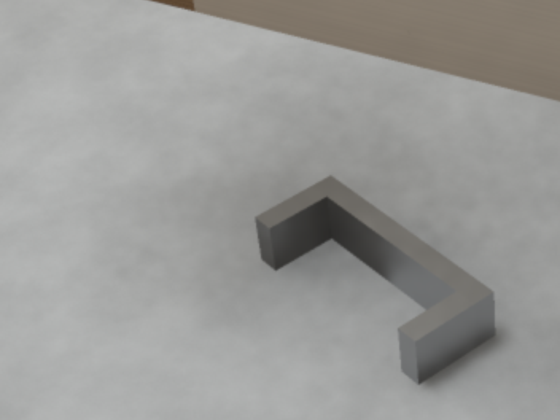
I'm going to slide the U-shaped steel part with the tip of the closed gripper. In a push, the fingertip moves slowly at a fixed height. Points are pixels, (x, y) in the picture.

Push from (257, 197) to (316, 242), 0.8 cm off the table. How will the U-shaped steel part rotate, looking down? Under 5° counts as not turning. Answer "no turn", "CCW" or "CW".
no turn
